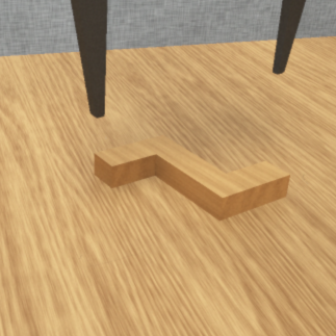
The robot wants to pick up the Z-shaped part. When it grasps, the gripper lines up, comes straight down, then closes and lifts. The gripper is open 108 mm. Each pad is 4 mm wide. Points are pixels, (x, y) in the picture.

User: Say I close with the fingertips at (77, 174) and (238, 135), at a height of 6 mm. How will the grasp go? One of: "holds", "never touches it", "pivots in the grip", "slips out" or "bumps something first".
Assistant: holds
